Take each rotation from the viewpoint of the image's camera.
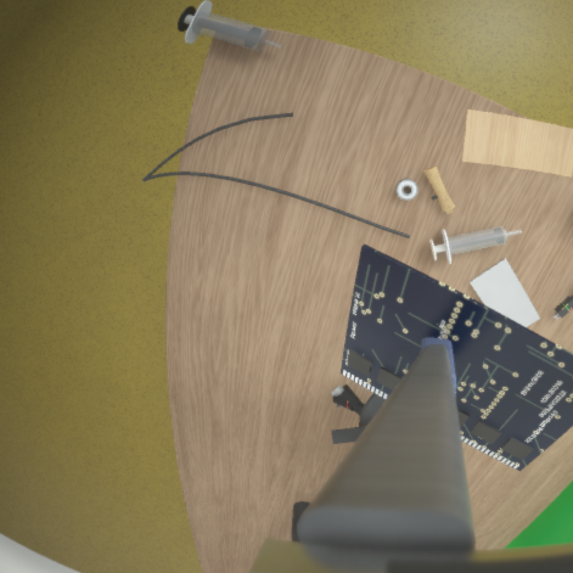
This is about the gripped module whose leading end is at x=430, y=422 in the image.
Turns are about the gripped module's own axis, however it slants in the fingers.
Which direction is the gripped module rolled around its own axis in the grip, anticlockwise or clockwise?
clockwise
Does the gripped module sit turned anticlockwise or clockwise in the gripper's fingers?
clockwise
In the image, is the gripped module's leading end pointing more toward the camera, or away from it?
away
